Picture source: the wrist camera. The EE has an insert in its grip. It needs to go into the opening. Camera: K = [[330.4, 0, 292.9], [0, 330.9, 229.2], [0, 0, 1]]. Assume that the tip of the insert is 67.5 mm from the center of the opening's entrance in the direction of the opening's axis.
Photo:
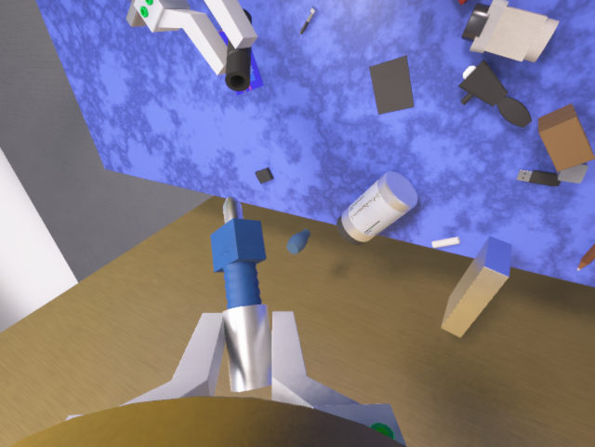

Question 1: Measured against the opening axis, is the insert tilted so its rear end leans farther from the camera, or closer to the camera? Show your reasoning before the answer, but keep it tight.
If it were straight, the insert would be seen about 62° from end-on
It's seen about 66° from end-on
Its rear end leans 66 - 62 = 4° farther from the camera, so its tip points closer to the camera
So: farther
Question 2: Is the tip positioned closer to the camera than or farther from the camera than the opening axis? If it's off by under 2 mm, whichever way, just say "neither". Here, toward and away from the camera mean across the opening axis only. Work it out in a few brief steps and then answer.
Tip at [231, 199], opening at [237, 81]
Gap along the axis ≈ 67.5 mm
Pushed straight in, it lands at [238, 67]
Its miss has a component of 14.1 px closer to the camera
Scale that way ≈ 1.72 px/mm
Offset = 14.1 / 1.72 = 8.2 mm
So: closer
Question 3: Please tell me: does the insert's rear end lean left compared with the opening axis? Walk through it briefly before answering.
Tip at [231, 199]
50 mm back along its center line: [248, 336]
If it were straight, that would be at [224, 337]
The difference has a component of 24.4 px right
At about 3.1 px/mm, that's 24.4 / 3.1 = 7.9 mm
Its rear end leans asin(7.9 / 50) = 9° that way, so its tip points left
So: no
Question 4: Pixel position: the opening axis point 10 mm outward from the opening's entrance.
[236, 98]
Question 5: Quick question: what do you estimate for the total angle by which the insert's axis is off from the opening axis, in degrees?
10
